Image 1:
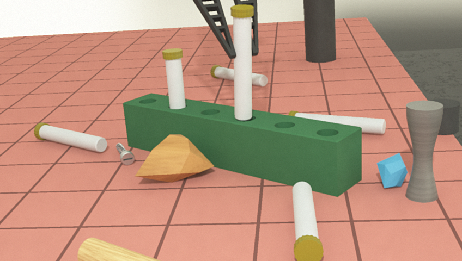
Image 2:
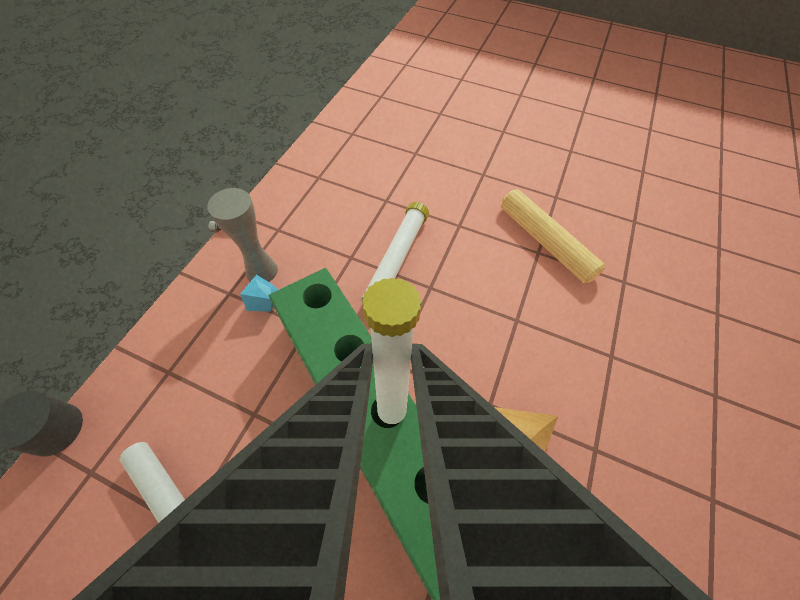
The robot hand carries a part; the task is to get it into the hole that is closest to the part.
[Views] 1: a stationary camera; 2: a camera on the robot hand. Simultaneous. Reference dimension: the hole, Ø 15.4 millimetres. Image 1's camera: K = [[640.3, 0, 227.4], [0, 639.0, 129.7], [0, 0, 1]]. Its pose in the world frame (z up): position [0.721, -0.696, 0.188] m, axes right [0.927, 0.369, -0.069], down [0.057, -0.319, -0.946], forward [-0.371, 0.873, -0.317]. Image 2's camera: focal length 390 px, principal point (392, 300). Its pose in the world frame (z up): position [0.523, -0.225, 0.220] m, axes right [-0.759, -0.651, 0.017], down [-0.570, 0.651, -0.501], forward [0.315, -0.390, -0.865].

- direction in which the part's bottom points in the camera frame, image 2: [0.00, 0.59, 0.81]
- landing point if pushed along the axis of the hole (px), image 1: (243, 118)
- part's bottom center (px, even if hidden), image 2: (392, 410)
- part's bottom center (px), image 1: (243, 117)
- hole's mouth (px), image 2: (387, 410)
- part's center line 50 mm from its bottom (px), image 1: (242, 54)
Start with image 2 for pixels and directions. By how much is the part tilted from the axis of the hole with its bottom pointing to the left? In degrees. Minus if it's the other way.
-1.0
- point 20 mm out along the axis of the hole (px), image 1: (244, 93)
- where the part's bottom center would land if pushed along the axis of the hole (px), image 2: (391, 411)
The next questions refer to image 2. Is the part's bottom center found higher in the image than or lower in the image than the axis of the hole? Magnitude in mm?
lower, 0.1 mm
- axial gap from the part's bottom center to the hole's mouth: 0.8 mm
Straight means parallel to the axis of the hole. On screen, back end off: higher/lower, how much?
Higher, 5.8°
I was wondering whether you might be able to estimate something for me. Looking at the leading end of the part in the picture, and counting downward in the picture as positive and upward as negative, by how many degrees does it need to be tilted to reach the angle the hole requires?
-5.8°
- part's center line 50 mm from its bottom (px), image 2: (392, 359)
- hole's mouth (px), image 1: (245, 118)
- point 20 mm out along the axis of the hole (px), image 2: (388, 398)
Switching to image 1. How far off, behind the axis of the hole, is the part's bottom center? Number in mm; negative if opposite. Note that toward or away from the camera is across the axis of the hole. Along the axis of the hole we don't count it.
-0.6
